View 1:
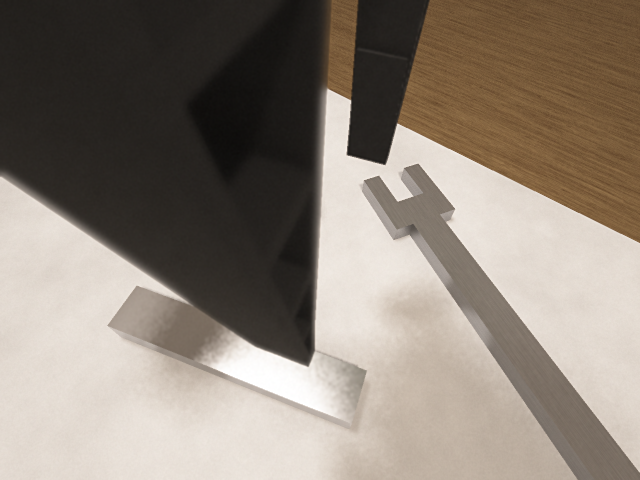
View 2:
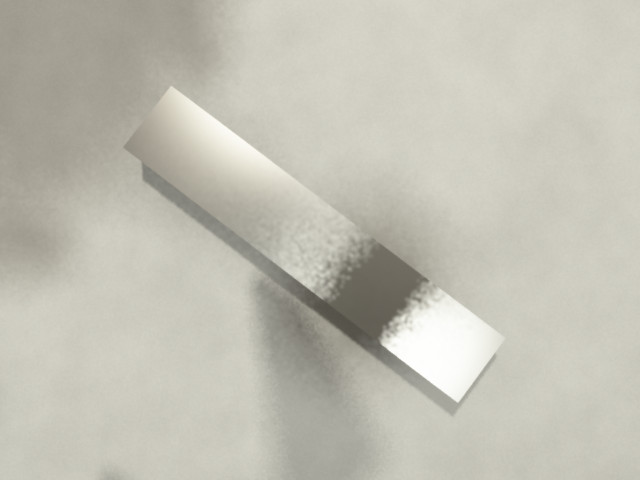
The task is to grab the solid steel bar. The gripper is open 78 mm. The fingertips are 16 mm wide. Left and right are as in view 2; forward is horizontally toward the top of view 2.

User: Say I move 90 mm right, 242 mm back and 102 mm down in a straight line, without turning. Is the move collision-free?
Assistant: Yes.
